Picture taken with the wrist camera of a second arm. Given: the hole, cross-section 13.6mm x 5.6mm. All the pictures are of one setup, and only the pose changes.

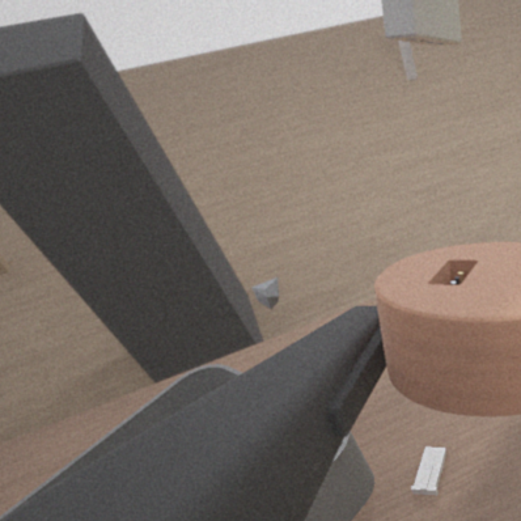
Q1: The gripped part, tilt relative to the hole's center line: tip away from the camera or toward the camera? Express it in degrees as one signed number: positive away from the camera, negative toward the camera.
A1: -2
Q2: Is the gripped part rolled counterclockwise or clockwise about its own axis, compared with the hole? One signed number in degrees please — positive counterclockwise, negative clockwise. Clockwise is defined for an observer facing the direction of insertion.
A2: -14
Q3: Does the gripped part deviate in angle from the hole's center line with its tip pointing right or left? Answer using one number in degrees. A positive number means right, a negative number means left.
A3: +1
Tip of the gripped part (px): (426,41)

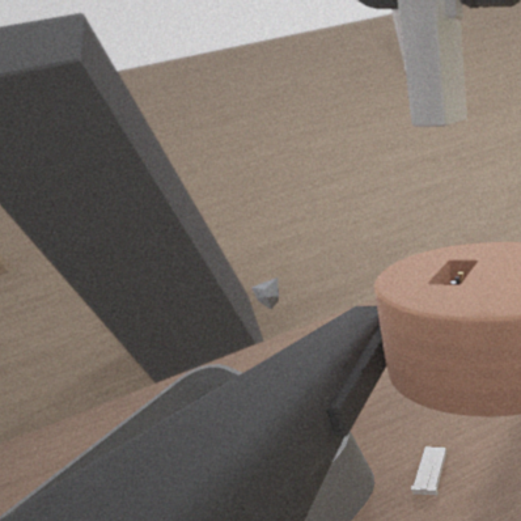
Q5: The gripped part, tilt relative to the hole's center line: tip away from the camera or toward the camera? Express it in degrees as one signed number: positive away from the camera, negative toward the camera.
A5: 0
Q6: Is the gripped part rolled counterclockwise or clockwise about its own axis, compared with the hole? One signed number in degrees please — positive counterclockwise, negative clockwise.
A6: 0
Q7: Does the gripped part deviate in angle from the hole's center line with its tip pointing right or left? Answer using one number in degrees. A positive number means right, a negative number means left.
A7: 0
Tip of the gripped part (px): (441,123)

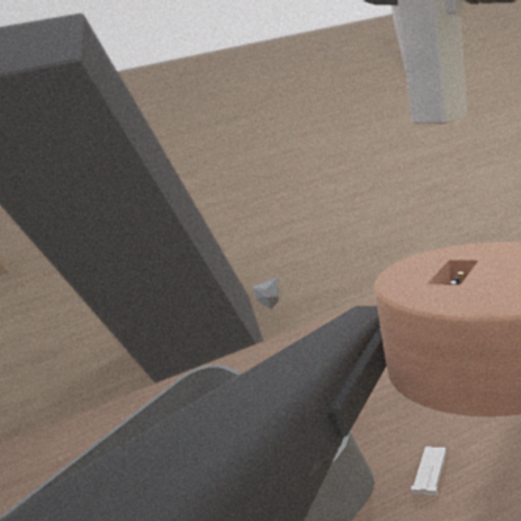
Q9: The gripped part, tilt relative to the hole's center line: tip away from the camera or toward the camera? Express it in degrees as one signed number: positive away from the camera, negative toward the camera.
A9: 0
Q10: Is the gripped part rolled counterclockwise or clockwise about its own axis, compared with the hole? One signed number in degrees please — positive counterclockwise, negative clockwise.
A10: 0
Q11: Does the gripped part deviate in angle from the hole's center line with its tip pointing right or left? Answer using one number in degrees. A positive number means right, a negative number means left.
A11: 0
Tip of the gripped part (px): (441,120)

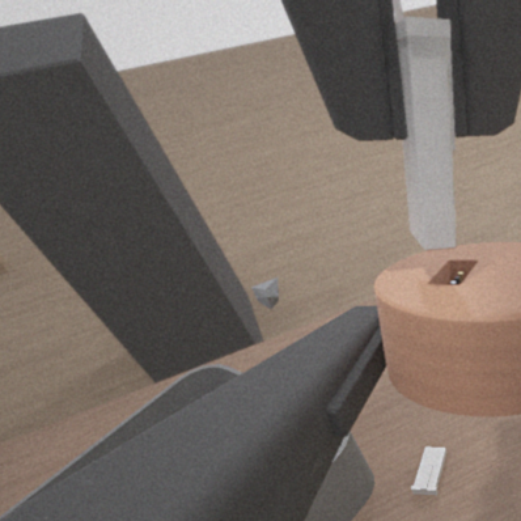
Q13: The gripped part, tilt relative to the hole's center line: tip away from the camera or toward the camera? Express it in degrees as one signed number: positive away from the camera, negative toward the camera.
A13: -1
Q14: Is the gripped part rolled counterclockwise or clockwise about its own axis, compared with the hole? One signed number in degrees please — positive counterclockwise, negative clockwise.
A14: +29
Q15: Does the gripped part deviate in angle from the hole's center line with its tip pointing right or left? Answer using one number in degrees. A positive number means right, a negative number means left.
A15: -2
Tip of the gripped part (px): (432,240)

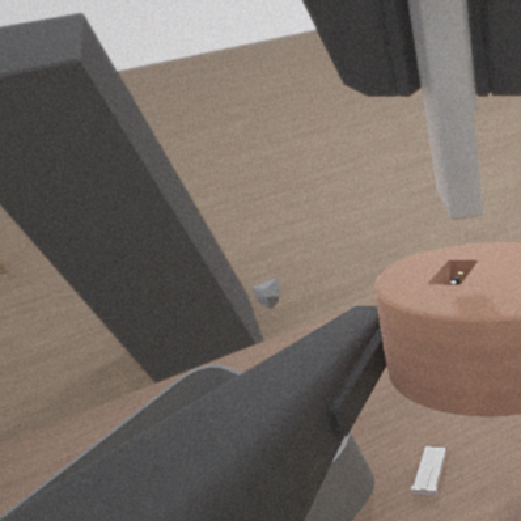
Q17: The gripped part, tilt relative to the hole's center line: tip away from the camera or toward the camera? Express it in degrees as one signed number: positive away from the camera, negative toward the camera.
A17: +10
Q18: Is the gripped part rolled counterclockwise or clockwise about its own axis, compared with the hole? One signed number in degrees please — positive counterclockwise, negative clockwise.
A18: +25
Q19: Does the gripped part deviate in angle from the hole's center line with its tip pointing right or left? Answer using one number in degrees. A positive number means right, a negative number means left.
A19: +3
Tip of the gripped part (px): (459,202)

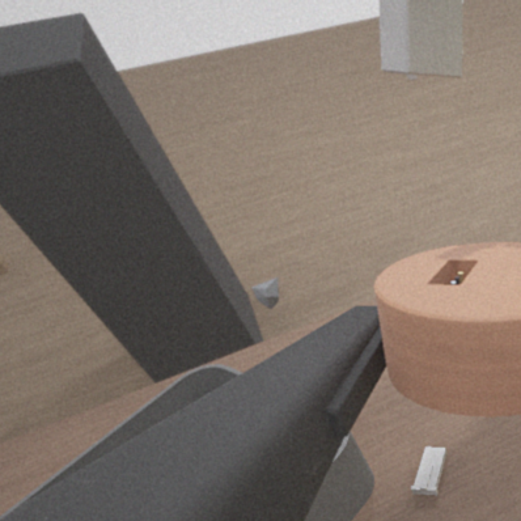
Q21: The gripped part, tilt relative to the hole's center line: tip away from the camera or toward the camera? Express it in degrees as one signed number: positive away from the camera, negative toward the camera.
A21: +1
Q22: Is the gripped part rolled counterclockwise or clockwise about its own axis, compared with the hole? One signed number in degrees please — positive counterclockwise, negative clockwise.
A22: -21
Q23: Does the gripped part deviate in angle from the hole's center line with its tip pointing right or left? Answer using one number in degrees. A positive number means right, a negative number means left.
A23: -5
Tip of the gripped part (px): (424,75)
